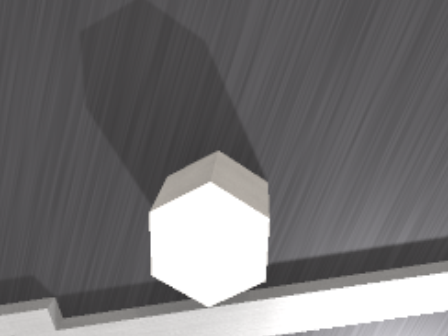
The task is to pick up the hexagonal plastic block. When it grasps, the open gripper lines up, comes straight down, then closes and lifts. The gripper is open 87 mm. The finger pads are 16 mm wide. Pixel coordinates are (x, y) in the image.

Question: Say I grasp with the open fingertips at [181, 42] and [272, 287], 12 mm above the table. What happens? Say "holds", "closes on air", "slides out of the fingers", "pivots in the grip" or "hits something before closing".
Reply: holds
